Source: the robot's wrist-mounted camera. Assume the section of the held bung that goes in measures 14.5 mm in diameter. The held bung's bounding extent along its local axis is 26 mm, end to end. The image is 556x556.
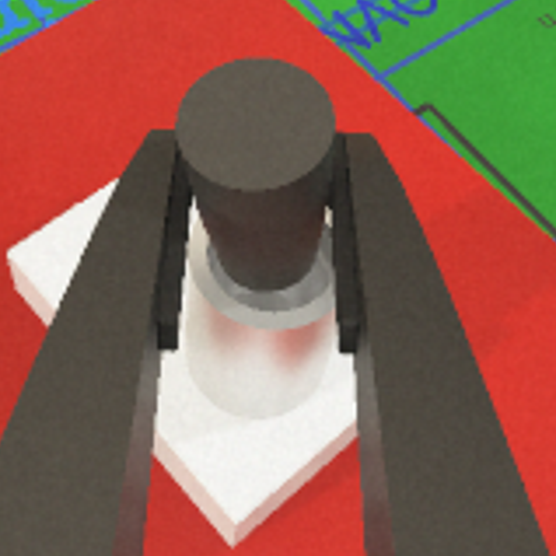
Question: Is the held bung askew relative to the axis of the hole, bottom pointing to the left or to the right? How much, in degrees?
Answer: 6.4° right
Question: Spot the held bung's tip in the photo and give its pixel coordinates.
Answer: [267, 246]
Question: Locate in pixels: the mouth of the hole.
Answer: [272, 251]
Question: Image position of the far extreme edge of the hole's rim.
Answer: [281, 196]
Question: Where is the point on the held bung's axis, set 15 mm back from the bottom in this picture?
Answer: [261, 180]
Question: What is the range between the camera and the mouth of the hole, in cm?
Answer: 12.6 cm
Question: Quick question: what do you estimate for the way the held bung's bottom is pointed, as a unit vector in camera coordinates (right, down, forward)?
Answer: [0.03, 0.53, 0.85]
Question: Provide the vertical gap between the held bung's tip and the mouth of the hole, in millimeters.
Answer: 0.8
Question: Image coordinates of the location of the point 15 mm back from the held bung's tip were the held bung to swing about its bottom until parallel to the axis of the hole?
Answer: [277, 177]
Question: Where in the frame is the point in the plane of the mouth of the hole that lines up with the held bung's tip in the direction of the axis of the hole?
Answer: [267, 249]
